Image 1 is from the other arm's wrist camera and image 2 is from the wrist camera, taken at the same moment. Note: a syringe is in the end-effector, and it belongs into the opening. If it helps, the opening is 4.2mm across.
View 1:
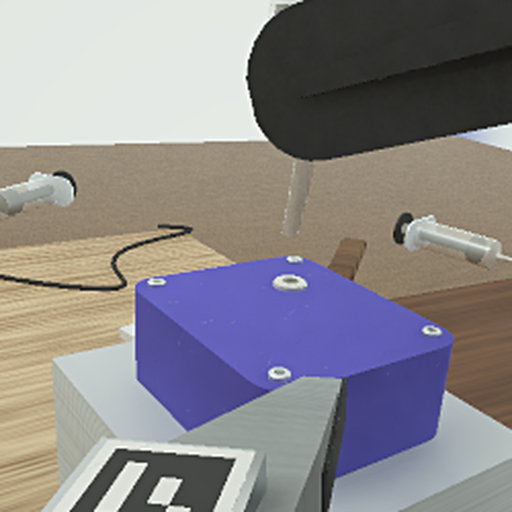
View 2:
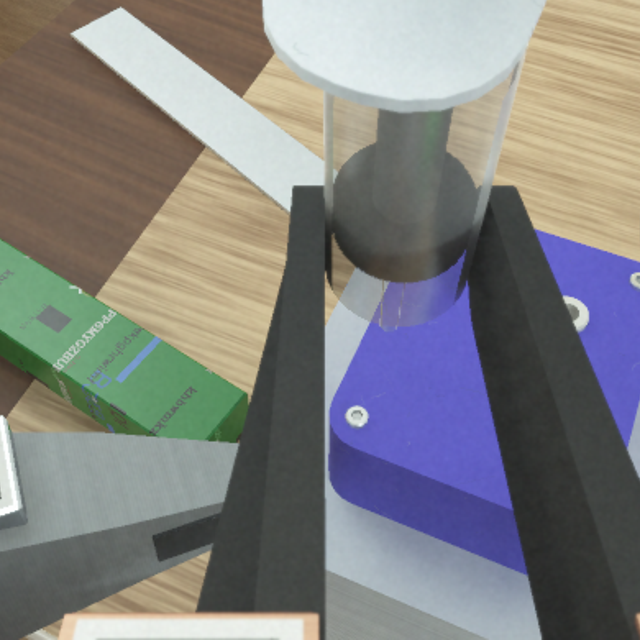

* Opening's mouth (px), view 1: (290, 280)
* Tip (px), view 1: (290, 234)
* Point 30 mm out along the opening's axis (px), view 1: (300, 158)
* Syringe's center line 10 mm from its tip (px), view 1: (301, 180)
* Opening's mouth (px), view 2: (568, 312)
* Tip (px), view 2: (388, 324)
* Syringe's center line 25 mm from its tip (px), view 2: (398, 243)
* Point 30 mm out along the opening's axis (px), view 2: (604, 209)
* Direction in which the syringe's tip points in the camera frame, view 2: [0.00, 0.52, 0.85]
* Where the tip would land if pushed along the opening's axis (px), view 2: (381, 401)
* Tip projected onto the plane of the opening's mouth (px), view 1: (280, 358)
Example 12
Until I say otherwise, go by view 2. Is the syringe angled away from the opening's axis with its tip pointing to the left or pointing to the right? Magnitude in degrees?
2° left
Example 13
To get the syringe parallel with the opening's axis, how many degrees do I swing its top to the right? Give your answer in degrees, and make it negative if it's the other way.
-2
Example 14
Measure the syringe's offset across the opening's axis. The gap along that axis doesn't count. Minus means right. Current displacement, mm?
29.5 mm
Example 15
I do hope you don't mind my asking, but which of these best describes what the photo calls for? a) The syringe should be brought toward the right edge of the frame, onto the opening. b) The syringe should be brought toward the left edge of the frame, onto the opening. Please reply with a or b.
a
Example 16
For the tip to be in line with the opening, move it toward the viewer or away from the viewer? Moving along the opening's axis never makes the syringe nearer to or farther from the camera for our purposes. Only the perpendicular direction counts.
Away
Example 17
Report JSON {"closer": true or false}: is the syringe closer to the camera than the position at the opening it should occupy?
{"closer": true}
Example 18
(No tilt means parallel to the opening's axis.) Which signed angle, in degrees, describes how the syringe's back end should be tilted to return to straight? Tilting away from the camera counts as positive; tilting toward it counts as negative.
+7°
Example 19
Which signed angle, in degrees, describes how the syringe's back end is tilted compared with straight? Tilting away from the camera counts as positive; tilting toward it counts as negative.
-7°
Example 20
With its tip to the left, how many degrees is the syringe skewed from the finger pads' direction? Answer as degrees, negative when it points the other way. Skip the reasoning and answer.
0
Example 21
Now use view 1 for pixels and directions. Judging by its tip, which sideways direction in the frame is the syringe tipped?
Left
